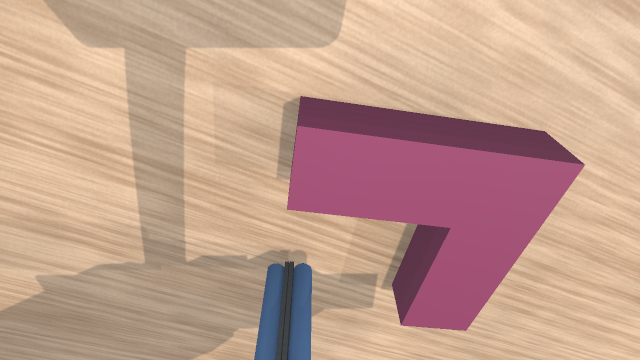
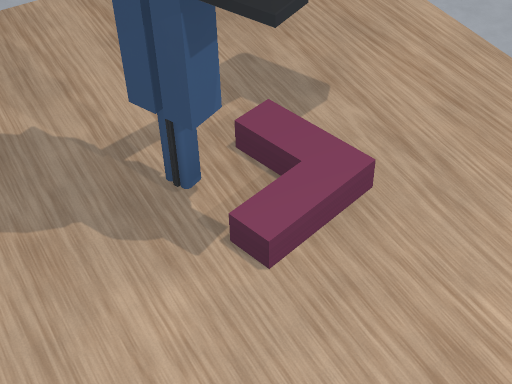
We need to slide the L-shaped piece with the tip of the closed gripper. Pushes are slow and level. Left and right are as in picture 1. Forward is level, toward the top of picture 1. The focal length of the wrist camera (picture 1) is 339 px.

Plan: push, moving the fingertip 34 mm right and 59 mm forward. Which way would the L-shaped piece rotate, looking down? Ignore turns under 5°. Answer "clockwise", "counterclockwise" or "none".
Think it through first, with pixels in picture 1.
The push goes from [290, 272] to [403, 126].
In picture 1, it goes mostly up.
The center of mass is at [434, 213]. Projected to the push's height, it's at [431, 207].
The push's line passes left of the center of mass.
Pushing up, left of the center of mass, turns it clockwise.
Answer: clockwise
